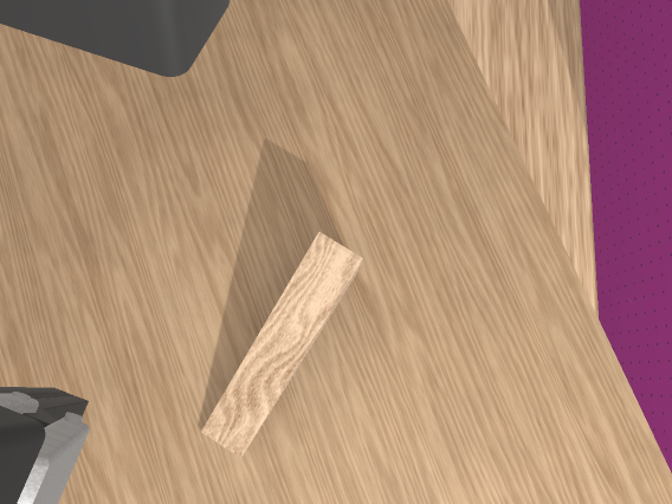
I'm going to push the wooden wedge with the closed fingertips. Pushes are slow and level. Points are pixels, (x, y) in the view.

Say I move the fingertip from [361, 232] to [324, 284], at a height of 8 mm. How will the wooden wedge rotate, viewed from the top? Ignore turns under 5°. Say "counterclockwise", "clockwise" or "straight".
straight

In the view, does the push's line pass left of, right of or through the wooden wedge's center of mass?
Through it

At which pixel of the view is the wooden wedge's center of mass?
[297, 322]
